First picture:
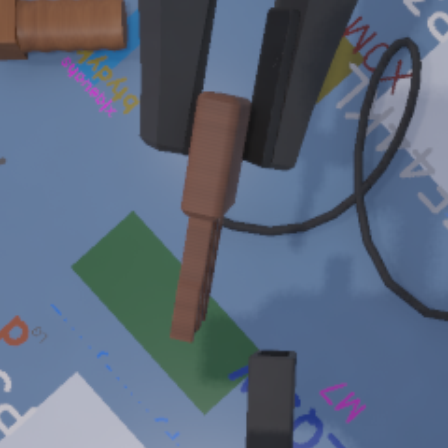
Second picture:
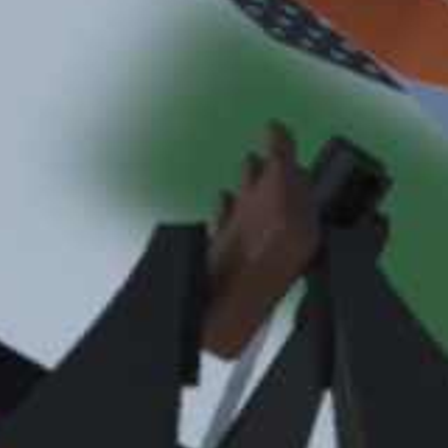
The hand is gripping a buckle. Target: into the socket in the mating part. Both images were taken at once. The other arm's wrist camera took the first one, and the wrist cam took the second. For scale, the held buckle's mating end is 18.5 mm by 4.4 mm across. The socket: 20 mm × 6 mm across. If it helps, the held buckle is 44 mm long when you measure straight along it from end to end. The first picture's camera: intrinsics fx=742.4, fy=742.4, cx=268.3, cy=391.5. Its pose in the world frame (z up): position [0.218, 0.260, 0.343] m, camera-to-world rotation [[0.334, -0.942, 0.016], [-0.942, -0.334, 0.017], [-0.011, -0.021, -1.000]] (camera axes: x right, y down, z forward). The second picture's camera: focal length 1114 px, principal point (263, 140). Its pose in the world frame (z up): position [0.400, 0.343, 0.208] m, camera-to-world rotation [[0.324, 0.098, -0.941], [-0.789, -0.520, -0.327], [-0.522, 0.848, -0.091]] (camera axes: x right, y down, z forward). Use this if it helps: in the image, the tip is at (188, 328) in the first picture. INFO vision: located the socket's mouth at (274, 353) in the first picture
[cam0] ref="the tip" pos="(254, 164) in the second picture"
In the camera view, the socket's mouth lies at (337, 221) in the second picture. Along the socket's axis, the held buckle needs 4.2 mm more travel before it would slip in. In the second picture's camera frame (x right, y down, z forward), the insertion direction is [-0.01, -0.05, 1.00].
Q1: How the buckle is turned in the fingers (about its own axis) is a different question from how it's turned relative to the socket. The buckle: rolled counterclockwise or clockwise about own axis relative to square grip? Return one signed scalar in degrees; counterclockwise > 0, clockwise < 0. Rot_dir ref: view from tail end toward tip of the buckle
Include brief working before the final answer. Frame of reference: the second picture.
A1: Across its tip, its midline runs from (242, 157) to (265, 171)
Square in the fingers, that would run from (240, 163) to (267, 164)
So it's rolled about 31° clockwise
=> -31
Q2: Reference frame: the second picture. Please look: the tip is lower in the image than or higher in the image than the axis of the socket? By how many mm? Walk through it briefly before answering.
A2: Tip at (254, 164), socket at (337, 221)
Gap along the axis ≈ 4.2 mm
Pushed straight in, it lands at (254, 162)
Its miss has a component of 59.6 px up in the image
Scale that way ≈ 5.88 px/mm
Offset = 59.6 / 5.88 = 10.1 mm
=> 10.1 mm higher
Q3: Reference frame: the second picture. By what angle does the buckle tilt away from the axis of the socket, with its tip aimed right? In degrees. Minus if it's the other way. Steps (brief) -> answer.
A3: Tip at (254, 164)
30 mm back along its center line: (254, 245)
If it were straight, that would be at (254, 179)
The difference has a component of 0.4 px right
At about 7.18 px/mm, that's 0.4 / 7.18 = 0.1 mm
Its tail end leans asin(0.1 / 30) = 0° that way
=> 0
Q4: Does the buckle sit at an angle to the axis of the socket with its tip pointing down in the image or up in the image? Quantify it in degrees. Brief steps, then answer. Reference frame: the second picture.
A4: Tip at (254, 164)
30 mm back along its center line: (254, 245)
If it were straight, that would be at (254, 179)
The difference has a component of 67.3 px down in the image
At about 7.15 px/mm, that's 67.3 / 7.15 = 9.4 mm
Its tail end leans asin(9.4 / 30) = 18° that way, so its tip points up in the image
=> 18° up
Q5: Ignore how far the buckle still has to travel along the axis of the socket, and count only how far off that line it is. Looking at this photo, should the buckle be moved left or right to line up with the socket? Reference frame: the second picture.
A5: It should be moved right.
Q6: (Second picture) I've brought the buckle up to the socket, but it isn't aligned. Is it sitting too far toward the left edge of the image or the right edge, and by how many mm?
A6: The left edge, 14.1 mm
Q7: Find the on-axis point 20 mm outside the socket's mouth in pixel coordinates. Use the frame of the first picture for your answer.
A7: (278, 250)
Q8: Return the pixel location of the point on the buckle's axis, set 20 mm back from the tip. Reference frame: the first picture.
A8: (205, 228)
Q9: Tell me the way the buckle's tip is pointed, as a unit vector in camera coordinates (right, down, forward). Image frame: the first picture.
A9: [-0.20, 0.91, 0.37]
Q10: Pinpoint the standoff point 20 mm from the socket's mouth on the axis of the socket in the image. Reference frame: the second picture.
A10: (347, 238)
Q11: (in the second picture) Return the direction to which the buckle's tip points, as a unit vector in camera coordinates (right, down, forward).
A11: [-0.01, -0.36, 0.93]
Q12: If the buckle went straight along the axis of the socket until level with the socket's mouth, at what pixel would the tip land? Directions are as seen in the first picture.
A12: (187, 349)
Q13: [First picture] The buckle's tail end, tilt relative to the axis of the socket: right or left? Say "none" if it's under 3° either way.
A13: Right
